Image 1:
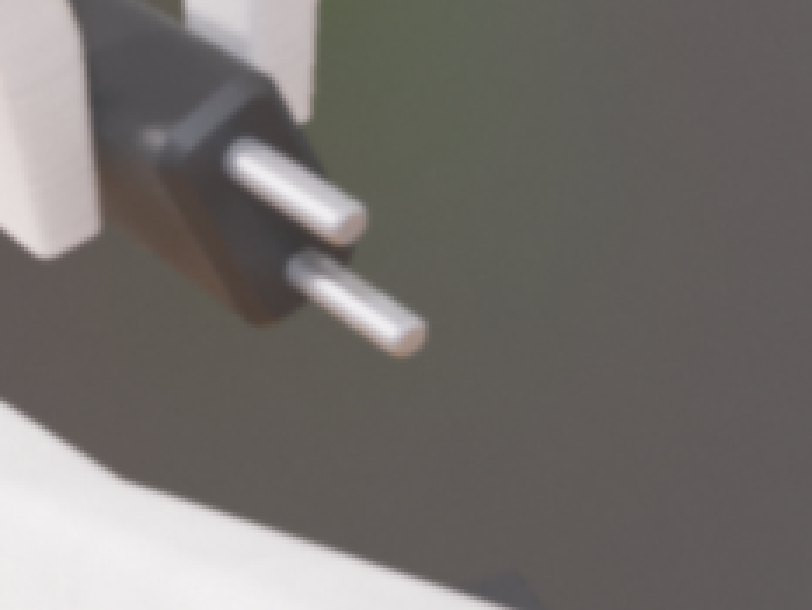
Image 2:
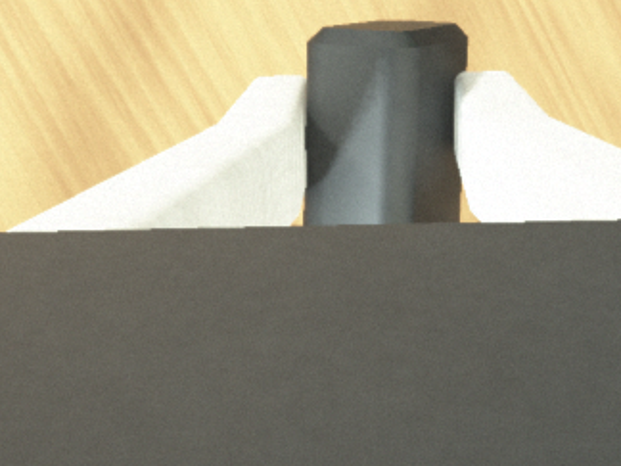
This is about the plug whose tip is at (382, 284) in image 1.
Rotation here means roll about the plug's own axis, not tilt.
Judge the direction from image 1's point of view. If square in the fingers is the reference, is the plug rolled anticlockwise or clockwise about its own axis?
anticlockwise
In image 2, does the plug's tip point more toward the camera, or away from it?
away
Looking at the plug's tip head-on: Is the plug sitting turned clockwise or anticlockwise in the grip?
anticlockwise
